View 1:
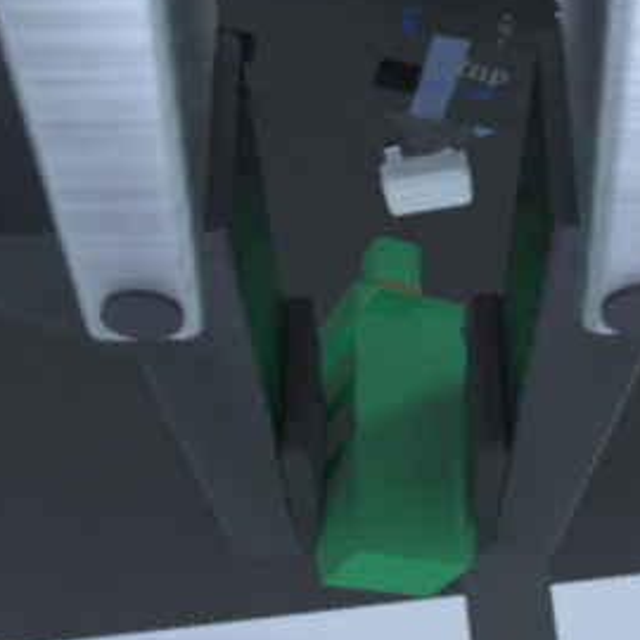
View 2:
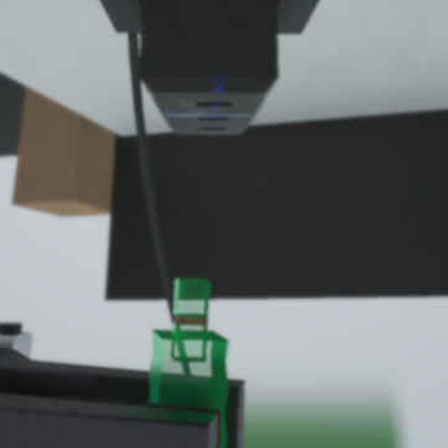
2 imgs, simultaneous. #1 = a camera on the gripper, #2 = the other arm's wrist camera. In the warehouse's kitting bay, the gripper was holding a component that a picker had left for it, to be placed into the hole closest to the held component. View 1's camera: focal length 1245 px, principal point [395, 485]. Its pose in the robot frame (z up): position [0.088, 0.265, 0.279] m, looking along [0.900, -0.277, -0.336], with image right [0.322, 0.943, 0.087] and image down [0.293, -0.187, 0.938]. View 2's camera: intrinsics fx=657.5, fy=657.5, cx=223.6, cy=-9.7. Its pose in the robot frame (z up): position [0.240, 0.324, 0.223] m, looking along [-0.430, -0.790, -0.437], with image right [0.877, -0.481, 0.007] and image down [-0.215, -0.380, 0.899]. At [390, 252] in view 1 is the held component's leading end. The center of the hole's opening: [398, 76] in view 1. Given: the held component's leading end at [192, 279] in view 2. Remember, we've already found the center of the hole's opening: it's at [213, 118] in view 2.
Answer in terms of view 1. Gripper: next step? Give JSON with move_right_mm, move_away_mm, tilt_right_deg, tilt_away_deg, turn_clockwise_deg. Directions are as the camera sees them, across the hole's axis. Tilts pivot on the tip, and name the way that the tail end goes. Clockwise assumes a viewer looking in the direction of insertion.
{"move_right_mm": -0.5, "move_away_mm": 2.8, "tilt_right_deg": -4, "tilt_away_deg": 2, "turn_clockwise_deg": -12}
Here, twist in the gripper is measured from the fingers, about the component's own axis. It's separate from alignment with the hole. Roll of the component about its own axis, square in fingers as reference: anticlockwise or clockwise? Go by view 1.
clockwise
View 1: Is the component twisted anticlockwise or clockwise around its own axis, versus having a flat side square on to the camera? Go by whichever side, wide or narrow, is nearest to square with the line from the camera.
clockwise
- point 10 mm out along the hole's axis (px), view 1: [392, 157]
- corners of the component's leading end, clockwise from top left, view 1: [377, 234], [421, 245], [402, 269], [360, 259]
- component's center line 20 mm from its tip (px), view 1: [393, 445]
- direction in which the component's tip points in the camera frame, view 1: [-0.01, -0.92, 0.40]
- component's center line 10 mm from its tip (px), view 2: [188, 358]
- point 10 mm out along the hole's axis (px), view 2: [213, 186]
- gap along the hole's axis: 23 mm
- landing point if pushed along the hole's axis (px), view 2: [194, 118]
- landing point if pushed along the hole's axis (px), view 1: [405, 58]
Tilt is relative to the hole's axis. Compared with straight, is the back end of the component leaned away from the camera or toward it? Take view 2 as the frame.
Toward the camera
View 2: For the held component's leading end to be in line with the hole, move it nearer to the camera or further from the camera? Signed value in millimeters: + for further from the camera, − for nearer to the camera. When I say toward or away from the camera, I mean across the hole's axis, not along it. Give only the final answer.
0
